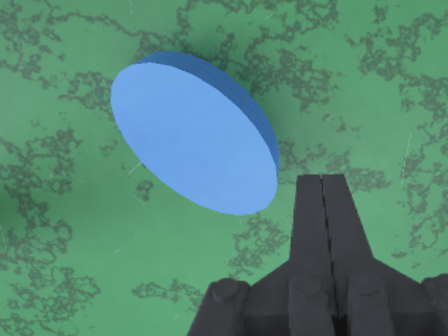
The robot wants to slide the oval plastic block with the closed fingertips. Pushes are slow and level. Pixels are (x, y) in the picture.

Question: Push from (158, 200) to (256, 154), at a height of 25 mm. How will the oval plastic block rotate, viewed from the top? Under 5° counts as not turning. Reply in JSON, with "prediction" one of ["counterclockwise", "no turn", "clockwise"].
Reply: {"prediction": "counterclockwise"}
